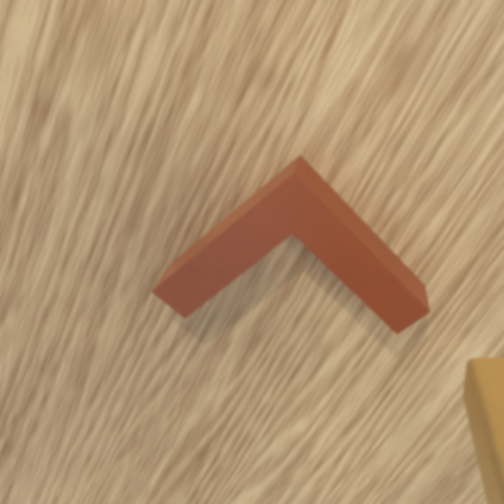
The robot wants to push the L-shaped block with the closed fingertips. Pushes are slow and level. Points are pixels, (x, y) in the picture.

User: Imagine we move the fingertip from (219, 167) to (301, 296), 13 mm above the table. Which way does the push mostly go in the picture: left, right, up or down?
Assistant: down

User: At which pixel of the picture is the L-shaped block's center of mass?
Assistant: (297, 249)

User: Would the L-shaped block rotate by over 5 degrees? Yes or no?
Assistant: Yes
